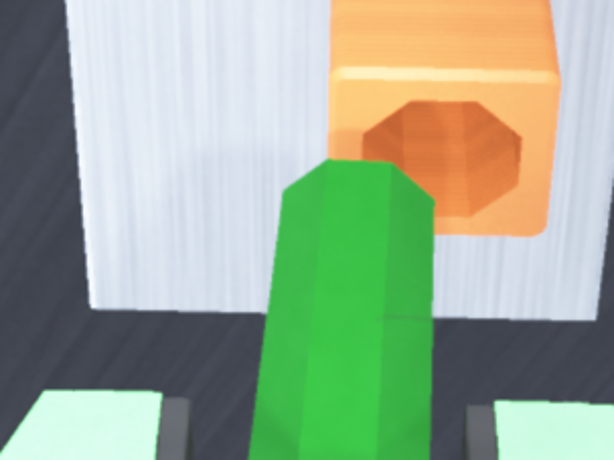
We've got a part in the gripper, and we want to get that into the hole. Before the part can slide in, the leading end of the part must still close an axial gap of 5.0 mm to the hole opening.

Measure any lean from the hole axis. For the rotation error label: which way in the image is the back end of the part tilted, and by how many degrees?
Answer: Left, 3°
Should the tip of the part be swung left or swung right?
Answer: It should be swung left.
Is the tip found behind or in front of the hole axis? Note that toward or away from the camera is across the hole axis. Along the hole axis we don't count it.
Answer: In front
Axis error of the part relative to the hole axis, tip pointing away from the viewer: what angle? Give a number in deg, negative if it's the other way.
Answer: 4
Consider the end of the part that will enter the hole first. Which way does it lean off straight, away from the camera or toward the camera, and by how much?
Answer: Away from the camera, 4°
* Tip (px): [358, 218]
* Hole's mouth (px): [440, 160]
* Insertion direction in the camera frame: [0.03, -0.53, 0.85]
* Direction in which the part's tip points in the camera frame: [0.08, -0.47, 0.88]
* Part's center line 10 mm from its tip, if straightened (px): [358, 399]
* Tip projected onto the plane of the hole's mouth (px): [358, 142]
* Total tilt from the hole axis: 5°
